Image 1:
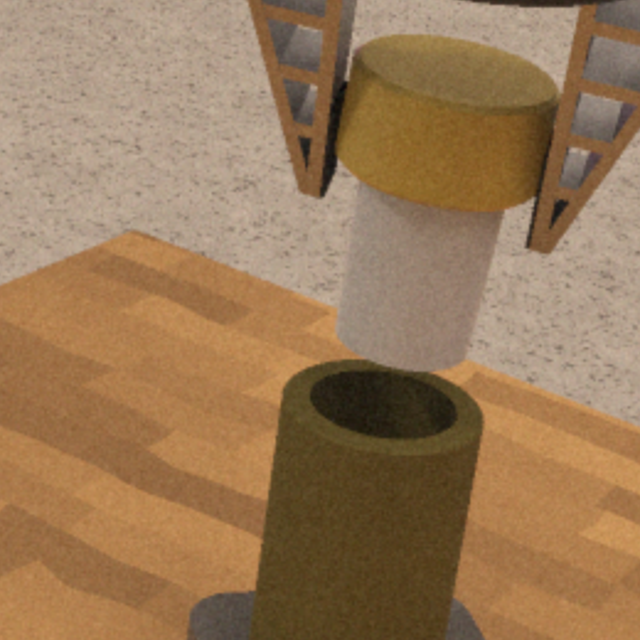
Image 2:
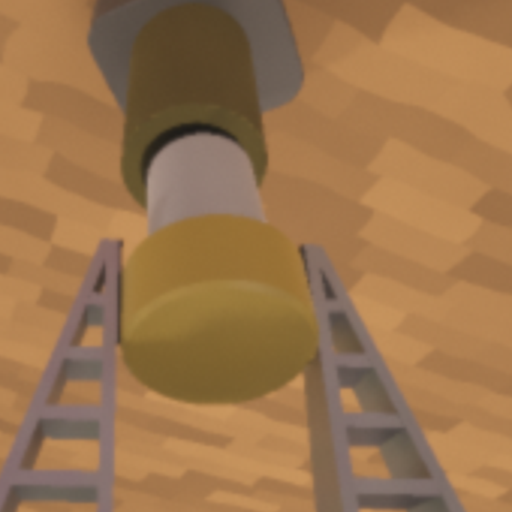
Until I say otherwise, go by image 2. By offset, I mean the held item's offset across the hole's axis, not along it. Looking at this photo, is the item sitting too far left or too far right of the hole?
It's sitting too far right.
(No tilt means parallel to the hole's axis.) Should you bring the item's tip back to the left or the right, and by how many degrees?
The right, 3°
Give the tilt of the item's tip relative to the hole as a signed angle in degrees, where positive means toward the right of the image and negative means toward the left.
-3°
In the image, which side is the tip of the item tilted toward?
Left
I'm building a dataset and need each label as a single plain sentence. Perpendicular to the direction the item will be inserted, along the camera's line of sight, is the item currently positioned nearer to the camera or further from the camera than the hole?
It is positioned nearer to the camera.
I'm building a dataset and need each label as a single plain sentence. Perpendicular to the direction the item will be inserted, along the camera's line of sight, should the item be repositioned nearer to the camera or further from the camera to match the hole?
It should be repositioned further from the camera.
